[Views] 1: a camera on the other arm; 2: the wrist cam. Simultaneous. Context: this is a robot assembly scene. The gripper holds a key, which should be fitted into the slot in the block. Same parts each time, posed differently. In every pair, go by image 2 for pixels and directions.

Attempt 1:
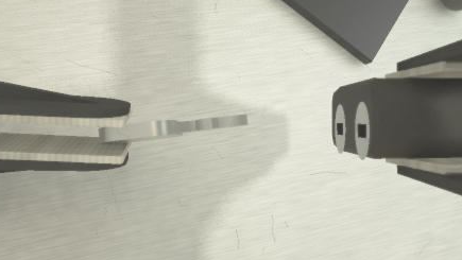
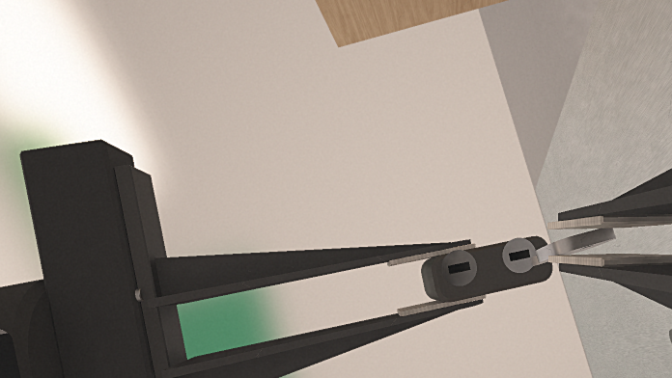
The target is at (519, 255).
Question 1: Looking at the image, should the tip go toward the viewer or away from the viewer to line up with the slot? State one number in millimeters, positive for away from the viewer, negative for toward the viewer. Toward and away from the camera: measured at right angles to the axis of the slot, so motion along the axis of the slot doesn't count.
4.1
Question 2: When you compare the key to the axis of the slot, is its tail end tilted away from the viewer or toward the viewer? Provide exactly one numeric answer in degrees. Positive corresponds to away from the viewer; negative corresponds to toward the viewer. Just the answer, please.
6
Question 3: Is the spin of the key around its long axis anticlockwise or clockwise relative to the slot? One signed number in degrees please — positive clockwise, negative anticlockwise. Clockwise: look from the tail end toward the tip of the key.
-4
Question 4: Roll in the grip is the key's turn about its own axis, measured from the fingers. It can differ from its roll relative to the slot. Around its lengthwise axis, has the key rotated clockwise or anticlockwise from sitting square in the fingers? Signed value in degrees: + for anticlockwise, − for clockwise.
13
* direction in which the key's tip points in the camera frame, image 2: [-0.28, 0.19, 0.94]

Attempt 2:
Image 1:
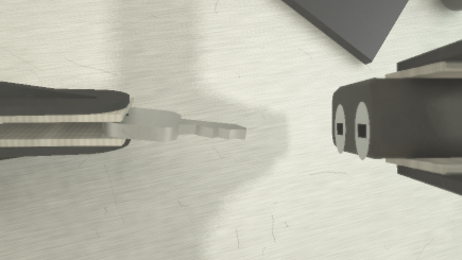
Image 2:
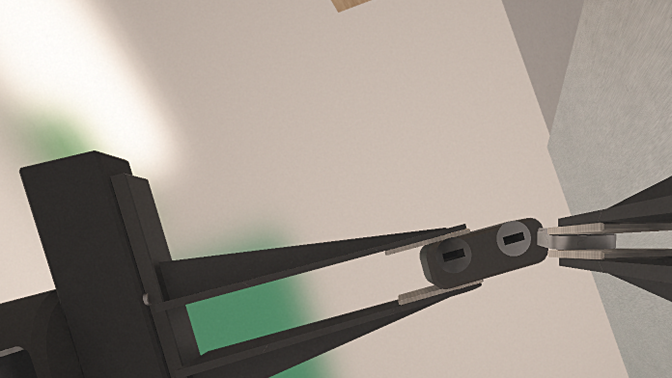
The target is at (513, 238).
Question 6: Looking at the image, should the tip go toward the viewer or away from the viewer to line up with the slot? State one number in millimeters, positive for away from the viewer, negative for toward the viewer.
-2.8
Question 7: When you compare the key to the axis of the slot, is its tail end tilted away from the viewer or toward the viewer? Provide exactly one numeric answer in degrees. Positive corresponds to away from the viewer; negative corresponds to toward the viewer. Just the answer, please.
1
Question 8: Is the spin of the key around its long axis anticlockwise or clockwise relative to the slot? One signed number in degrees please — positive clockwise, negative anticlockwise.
14
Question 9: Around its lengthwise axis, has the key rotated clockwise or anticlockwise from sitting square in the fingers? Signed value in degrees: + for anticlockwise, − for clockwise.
0
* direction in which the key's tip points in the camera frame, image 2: [-0.19, -0.12, 0.98]

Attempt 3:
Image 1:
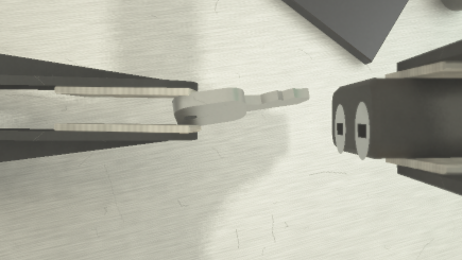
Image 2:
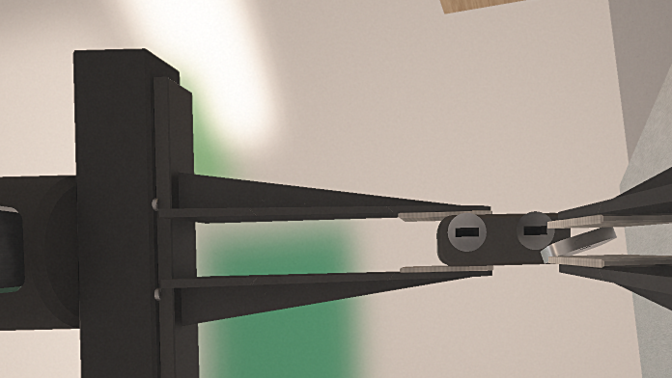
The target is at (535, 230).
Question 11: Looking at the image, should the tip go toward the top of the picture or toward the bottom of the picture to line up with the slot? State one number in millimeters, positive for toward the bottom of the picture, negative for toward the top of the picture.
-10.0
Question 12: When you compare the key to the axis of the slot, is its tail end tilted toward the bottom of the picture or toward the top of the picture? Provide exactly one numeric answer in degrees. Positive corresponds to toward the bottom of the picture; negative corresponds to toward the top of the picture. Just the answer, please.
-8
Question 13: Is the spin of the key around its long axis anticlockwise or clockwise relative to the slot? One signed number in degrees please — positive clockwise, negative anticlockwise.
-16
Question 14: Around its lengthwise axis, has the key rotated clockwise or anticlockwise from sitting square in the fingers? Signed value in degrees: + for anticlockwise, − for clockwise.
16
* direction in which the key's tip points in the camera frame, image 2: [-0.05, 0.15, 0.99]

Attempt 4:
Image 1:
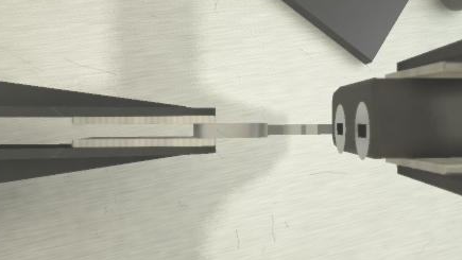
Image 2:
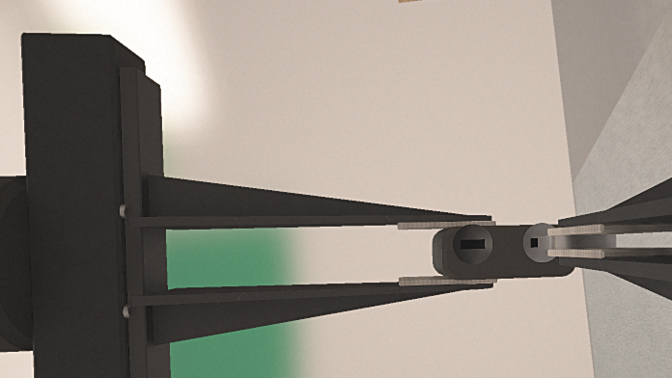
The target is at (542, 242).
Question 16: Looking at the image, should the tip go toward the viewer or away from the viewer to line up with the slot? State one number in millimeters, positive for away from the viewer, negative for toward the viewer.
0.0
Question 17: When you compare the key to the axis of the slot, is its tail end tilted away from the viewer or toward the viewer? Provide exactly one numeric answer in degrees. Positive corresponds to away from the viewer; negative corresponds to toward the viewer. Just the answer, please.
0
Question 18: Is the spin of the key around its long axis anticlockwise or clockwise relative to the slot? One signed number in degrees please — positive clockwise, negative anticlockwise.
0
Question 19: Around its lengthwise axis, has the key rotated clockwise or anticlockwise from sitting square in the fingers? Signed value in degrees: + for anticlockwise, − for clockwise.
0
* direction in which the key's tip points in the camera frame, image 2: [-0.16, -0.01, 0.99]

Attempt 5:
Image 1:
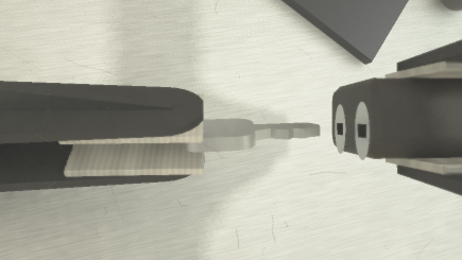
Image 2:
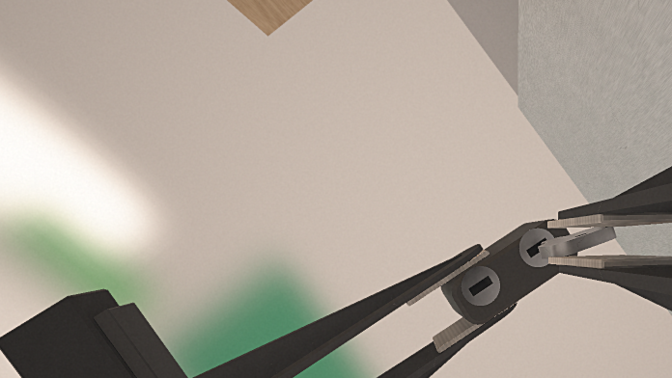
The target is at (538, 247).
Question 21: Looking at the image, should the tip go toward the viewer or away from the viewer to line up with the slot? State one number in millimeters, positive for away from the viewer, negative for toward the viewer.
-1.0
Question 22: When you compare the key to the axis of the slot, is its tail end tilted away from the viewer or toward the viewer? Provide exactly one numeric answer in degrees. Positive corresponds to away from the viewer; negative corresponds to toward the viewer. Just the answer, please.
-1
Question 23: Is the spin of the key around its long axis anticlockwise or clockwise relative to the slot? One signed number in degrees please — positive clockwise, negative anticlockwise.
14
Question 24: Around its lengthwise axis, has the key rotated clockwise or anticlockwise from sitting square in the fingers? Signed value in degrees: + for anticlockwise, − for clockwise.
17
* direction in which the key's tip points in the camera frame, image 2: [-0.14, 0.01, 0.99]

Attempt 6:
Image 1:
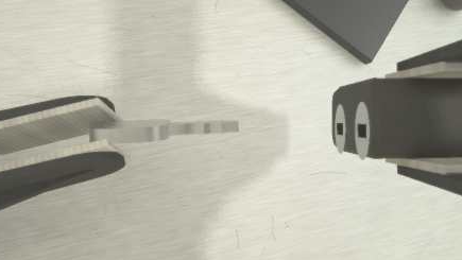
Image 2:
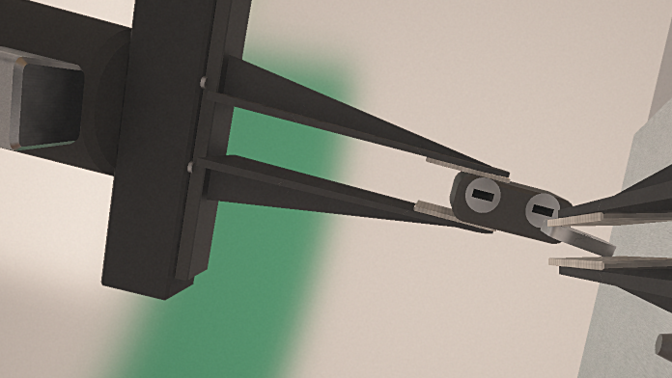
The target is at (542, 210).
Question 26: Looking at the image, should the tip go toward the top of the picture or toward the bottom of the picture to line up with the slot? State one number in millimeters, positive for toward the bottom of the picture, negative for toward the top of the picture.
-0.6
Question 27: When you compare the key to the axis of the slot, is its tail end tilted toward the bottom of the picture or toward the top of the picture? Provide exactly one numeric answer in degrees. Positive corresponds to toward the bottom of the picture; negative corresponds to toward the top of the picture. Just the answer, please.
-2
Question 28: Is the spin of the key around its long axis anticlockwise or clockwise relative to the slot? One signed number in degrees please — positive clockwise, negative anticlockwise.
6
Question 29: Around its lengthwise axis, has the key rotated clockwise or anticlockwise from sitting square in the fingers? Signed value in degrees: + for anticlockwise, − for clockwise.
-21
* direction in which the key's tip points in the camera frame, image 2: [-0.06, -0.19, 0.98]
